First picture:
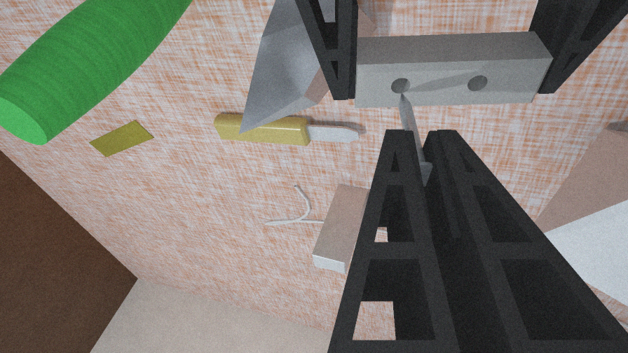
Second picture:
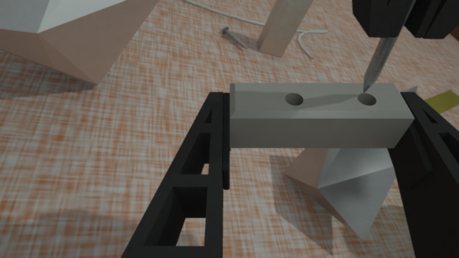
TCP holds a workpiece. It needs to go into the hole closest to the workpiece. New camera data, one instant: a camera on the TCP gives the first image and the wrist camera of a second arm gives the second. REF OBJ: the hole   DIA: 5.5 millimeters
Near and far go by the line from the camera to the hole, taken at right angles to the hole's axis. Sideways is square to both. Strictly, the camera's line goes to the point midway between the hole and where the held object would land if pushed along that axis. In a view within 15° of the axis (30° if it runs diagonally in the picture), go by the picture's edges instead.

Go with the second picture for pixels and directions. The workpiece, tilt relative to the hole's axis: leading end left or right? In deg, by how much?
0.0°
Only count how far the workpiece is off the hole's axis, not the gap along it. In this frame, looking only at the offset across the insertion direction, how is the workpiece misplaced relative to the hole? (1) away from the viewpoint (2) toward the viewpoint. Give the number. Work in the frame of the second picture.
1
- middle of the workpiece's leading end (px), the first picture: (401, 94)
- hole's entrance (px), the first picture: (400, 85)
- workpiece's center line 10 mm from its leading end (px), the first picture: (407, 116)
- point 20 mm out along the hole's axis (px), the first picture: (412, 133)
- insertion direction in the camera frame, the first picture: [0.00, -0.76, 0.65]
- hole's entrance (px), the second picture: (366, 99)
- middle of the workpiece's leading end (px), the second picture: (364, 91)
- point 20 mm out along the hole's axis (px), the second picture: (395, 40)
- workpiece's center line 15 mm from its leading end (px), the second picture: (383, 49)
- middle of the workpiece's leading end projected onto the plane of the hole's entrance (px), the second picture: (362, 94)
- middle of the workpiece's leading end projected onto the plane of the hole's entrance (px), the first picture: (401, 92)
